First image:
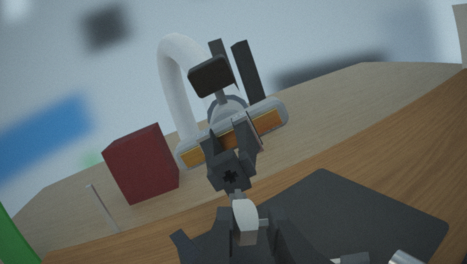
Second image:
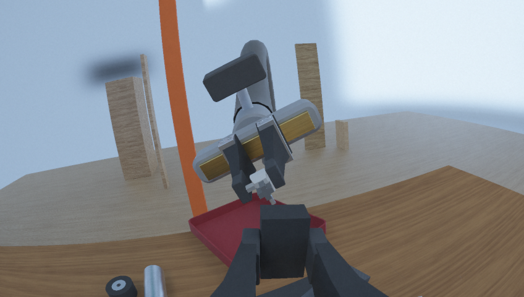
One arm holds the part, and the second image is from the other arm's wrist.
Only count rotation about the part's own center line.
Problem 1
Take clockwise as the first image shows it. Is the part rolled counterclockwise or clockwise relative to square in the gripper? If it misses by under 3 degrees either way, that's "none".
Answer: none
